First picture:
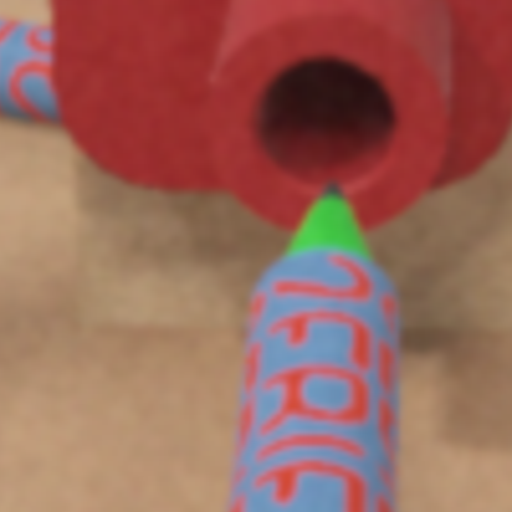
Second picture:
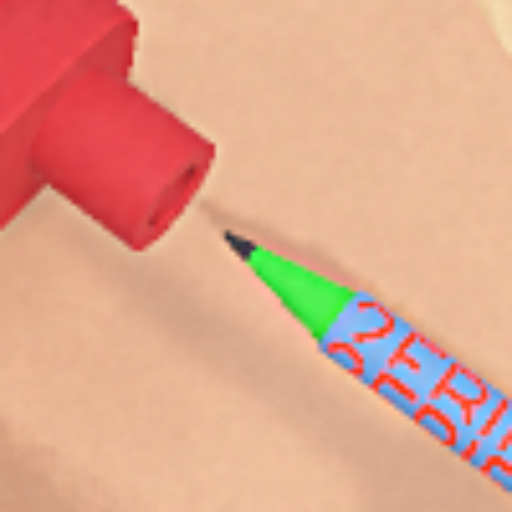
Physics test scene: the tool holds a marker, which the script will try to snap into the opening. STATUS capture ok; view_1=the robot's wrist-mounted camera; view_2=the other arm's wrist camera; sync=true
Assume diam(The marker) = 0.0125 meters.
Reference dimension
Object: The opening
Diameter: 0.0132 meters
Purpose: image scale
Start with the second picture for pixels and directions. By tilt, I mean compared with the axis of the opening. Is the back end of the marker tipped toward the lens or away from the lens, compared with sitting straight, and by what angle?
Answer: Away from the lens, 1.7°
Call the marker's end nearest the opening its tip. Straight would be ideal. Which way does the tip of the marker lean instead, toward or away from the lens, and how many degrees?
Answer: Toward the lens, 1.7°
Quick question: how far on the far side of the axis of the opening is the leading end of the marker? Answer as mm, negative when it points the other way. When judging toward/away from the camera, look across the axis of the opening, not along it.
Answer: +2
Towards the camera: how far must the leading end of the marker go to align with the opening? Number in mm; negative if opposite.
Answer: +2
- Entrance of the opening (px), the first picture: [326, 126]
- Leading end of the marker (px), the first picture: [333, 186]
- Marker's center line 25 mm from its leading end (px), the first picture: [324, 316]
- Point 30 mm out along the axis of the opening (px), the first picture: [306, 265]
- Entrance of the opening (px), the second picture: [174, 198]
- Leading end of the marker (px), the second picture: [224, 233]
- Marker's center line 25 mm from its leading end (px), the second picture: [340, 320]
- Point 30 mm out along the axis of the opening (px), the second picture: [311, 303]
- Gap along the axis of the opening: 10 mm
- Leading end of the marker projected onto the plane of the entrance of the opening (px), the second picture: [177, 198]
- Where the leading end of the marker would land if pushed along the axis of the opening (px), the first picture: [338, 141]
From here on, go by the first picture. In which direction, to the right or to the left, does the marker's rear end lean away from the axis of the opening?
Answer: Right
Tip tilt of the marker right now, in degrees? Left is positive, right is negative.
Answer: +1.6°
